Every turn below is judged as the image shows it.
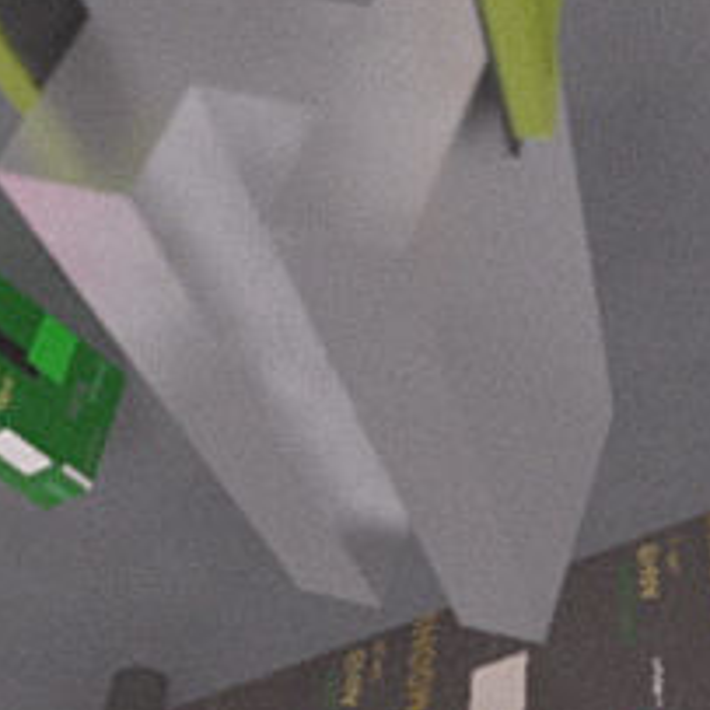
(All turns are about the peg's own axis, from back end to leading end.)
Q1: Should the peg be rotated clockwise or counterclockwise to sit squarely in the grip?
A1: Counterclockwise

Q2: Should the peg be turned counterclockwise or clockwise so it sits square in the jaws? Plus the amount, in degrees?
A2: 12° counterclockwise
